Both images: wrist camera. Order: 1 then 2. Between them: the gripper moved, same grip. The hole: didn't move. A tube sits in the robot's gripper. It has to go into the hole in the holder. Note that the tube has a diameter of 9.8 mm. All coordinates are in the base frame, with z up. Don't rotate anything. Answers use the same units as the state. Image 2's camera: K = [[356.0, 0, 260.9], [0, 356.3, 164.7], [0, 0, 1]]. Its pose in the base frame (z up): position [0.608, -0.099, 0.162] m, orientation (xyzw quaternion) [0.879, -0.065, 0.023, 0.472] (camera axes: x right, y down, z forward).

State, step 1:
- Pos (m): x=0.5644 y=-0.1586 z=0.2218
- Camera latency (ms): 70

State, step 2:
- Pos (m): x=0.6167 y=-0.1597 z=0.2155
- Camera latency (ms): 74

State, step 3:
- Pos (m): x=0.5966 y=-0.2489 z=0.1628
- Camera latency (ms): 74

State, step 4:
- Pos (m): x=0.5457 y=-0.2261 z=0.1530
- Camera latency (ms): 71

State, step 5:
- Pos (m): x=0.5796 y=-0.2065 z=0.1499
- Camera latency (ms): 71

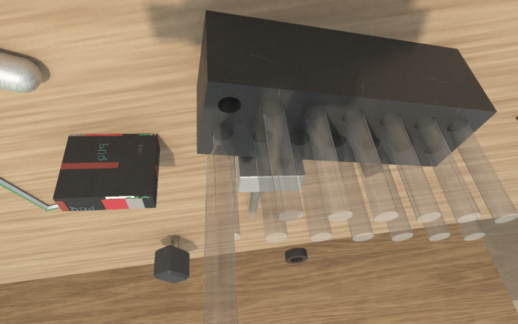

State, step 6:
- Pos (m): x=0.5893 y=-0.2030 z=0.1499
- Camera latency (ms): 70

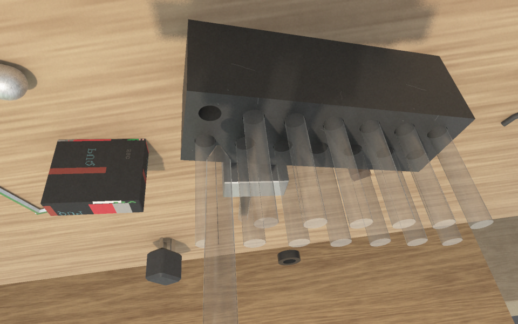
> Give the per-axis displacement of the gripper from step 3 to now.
x=-0.0073 y=0.0459 z=-0.0129
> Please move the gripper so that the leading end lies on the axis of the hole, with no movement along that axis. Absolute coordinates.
x=0.5859 y=-0.2043 z=0.1499
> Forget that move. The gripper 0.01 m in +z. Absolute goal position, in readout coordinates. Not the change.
x=0.5893 y=-0.2030 z=0.1599
